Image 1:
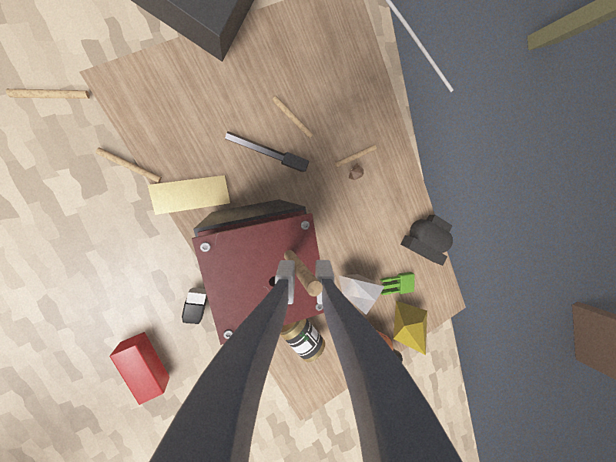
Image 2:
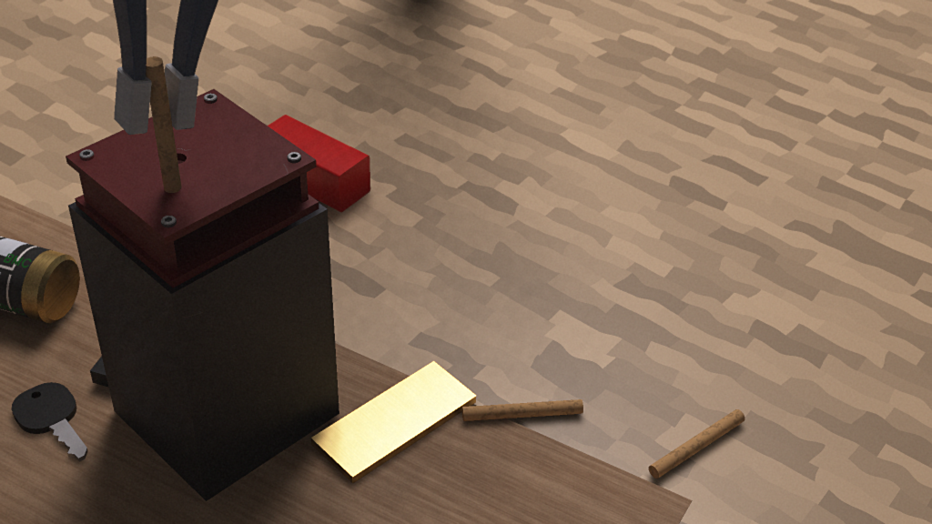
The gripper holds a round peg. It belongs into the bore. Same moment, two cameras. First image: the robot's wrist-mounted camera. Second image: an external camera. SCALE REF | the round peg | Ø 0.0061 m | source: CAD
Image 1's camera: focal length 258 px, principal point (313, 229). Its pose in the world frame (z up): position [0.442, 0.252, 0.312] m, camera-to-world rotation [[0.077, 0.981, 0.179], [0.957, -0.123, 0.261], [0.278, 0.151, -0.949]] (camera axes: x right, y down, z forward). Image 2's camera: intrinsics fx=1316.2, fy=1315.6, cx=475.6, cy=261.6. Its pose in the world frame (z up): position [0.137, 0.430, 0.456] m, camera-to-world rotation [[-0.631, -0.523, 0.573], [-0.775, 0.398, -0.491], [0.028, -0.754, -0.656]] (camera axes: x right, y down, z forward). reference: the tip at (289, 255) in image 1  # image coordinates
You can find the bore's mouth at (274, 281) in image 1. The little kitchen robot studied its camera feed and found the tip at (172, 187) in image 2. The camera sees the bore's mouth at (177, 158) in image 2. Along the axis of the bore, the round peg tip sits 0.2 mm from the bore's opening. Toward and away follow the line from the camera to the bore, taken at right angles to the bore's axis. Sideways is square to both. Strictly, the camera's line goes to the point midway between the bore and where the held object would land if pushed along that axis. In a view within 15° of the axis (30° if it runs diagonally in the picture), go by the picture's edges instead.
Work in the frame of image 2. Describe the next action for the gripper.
Shift the round peg 3.2 mm right and 16.9 mm away from the camera. Then slide it straight in.
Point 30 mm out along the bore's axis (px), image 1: (283, 304)
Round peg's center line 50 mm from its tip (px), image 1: (313, 287)
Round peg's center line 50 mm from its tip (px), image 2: (153, 65)
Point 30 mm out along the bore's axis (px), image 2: (167, 88)
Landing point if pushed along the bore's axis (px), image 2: (172, 187)
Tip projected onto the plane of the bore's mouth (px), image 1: (289, 255)
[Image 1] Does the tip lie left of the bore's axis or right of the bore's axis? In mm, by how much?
Right, 14.4 mm
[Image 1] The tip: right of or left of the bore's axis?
Right
